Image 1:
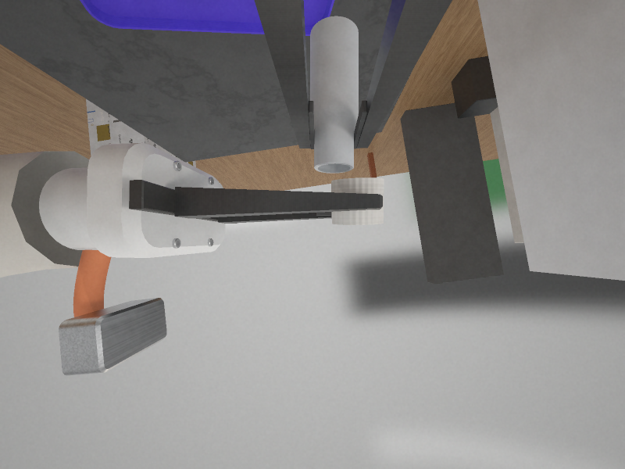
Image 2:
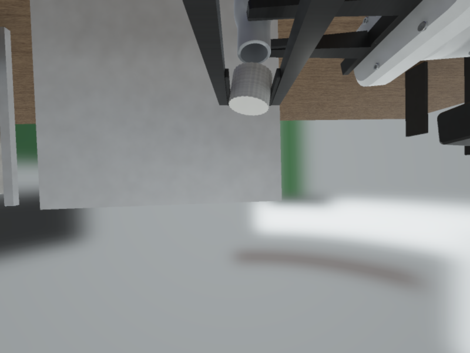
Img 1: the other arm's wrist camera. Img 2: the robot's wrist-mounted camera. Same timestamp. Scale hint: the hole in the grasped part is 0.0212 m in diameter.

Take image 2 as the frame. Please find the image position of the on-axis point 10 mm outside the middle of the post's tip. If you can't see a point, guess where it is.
(254, 69)
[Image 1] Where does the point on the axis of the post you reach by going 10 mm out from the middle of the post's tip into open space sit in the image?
(333, 187)
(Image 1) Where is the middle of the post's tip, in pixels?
(333, 168)
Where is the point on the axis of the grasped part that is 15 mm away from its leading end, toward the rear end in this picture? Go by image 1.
(357, 209)
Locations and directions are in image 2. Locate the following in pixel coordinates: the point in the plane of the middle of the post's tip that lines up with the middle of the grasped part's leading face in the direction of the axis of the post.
(252, 66)
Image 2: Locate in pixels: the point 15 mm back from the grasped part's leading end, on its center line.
(249, 96)
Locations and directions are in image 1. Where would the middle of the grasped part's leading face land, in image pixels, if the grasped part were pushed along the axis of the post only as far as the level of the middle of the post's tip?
(357, 167)
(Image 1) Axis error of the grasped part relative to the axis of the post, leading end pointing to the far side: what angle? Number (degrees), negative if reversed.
-8
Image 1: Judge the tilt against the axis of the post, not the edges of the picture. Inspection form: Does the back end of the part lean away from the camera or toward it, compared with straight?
The back end leans 8° away from the camera.
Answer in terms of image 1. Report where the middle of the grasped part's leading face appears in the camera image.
(357, 180)
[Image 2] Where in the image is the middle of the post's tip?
(254, 53)
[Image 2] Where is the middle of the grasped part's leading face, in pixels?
(252, 75)
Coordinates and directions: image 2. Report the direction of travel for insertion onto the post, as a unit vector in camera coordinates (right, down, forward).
[0.00, -0.99, 0.12]
